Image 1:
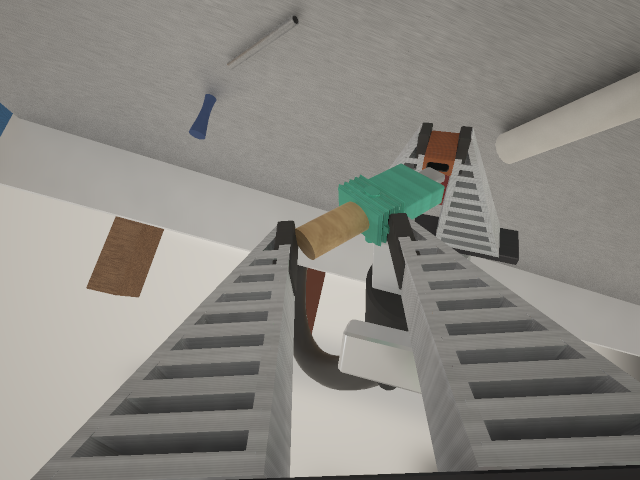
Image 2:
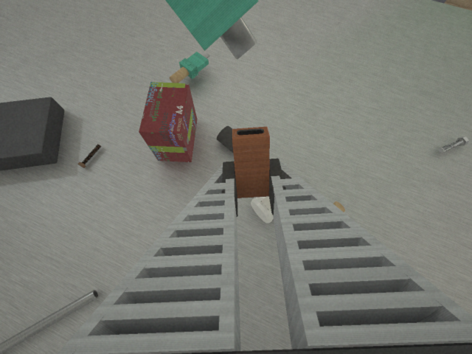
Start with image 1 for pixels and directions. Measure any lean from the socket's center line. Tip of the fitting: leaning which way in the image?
Right
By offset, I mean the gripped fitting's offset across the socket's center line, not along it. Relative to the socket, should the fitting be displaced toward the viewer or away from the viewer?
Away from the viewer
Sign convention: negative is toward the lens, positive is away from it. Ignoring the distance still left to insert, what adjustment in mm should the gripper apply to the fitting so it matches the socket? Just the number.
11.2
